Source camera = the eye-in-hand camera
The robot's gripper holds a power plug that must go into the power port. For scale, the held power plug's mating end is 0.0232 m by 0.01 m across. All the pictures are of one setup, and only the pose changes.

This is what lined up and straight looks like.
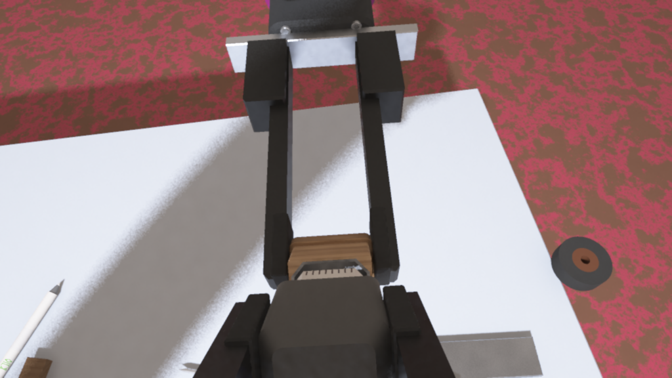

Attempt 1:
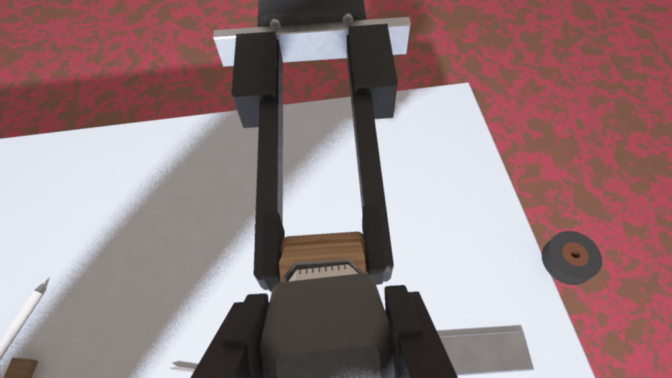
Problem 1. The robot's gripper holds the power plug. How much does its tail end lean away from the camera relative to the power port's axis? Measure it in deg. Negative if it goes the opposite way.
+1
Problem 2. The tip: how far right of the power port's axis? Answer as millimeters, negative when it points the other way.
+0.3
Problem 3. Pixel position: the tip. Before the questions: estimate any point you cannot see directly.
(324, 281)

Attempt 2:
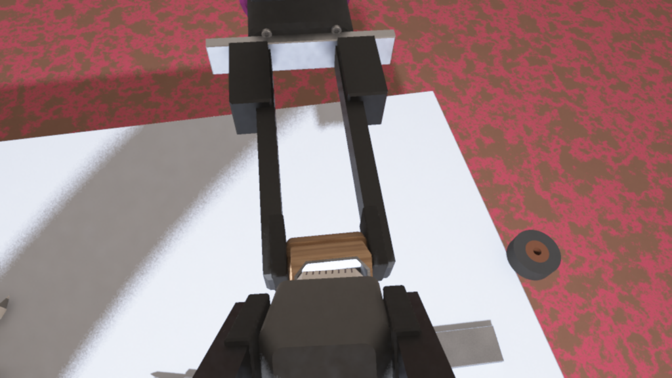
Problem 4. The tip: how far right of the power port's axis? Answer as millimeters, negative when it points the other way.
-1.5
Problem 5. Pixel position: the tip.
(330, 284)

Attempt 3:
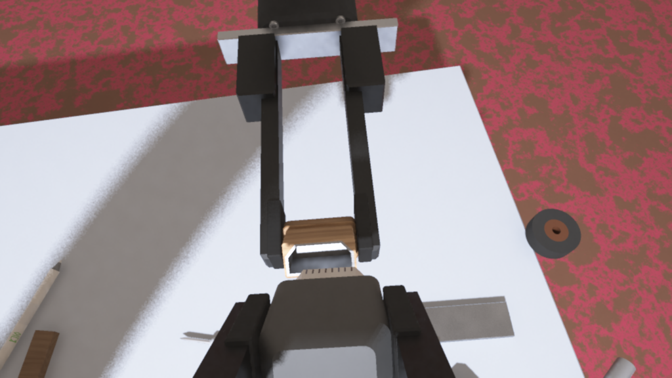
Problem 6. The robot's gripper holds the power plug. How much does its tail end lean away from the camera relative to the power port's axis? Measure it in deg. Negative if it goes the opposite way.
-3
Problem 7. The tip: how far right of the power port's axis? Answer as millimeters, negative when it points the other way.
+3.8
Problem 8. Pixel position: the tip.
(330, 282)

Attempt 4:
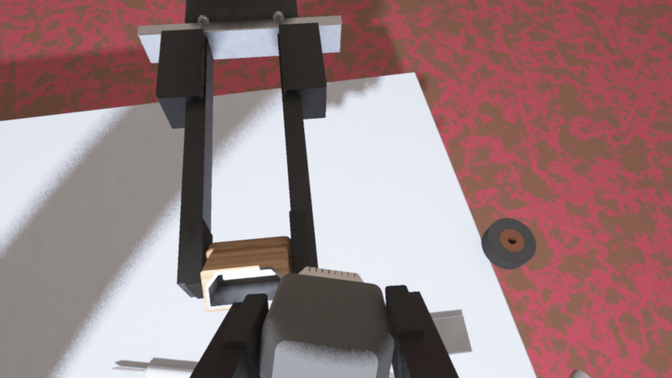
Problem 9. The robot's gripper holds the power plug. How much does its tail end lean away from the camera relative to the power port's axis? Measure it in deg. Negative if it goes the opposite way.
-3
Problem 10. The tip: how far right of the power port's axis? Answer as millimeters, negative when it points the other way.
+26.6
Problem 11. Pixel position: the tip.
(330, 284)

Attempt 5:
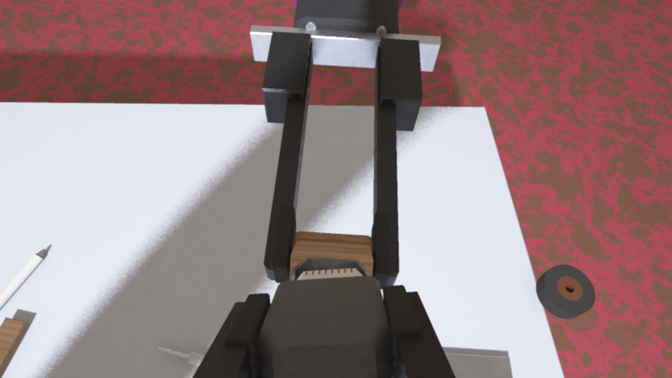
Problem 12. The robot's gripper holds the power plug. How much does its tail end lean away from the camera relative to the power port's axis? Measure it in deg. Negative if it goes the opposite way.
0
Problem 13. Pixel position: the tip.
(330, 284)

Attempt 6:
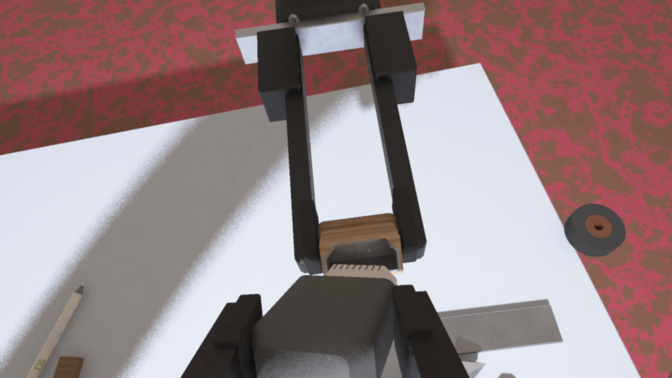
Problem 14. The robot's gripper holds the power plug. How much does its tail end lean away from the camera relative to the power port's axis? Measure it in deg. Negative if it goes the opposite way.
0
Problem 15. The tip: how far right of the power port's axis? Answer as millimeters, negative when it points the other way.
-1.3
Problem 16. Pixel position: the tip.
(360, 279)

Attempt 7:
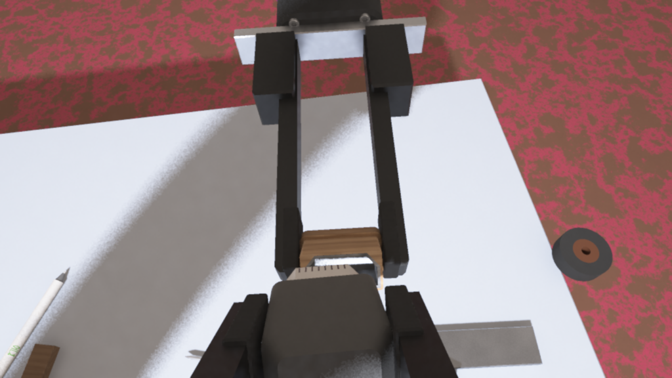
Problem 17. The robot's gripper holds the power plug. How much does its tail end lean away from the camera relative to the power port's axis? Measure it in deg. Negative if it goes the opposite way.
+2
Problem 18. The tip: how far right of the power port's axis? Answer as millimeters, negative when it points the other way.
-6.0
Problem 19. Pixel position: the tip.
(322, 280)
